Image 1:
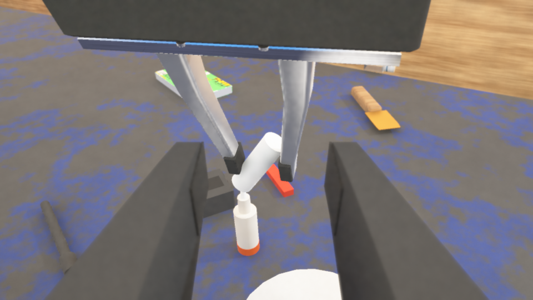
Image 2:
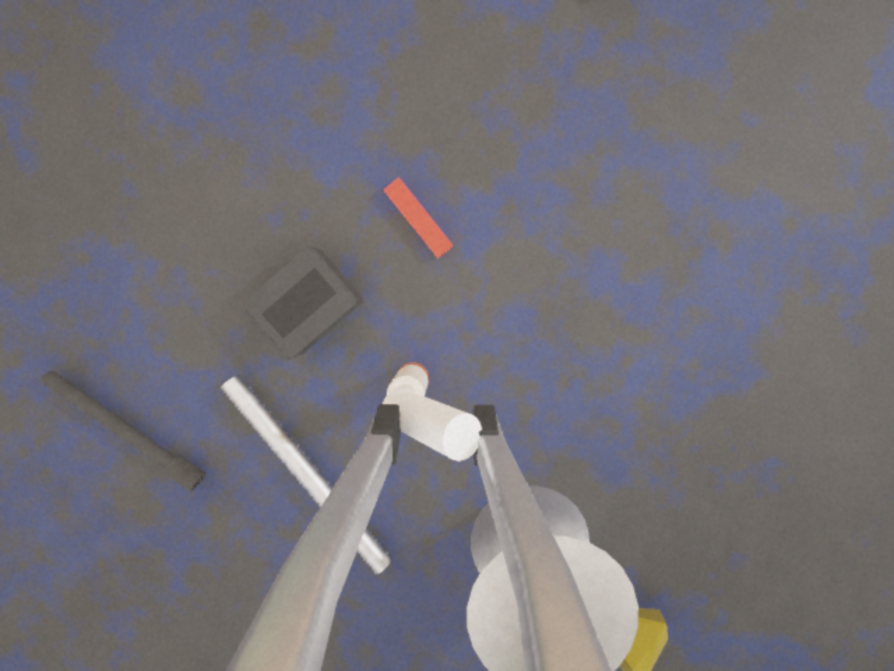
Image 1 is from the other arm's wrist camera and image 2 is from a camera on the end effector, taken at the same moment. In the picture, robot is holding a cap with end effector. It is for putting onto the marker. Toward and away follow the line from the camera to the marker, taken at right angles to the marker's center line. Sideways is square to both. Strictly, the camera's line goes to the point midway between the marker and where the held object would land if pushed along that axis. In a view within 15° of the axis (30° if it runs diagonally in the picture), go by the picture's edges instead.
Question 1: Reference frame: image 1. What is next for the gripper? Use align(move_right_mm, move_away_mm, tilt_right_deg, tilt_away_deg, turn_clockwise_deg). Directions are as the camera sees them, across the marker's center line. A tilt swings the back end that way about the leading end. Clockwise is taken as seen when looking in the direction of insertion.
align(0.2, -0.1, -31, 15, 0)
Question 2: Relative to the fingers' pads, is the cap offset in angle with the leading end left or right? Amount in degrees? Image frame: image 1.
34.3 degrees left
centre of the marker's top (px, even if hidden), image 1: [242, 188]
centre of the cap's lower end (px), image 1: [241, 183]
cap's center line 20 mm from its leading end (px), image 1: [257, 164]
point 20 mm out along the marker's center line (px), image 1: [240, 162]
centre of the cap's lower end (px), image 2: [398, 407]
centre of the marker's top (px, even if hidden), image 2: [400, 405]
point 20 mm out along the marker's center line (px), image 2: [393, 419]
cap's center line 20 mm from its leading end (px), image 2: [425, 420]
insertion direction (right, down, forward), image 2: [0.01, -0.10, 1.00]
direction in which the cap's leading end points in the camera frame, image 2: [-0.55, -0.09, 0.83]
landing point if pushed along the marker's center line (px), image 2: [399, 405]
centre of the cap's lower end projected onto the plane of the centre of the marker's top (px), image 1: [242, 187]
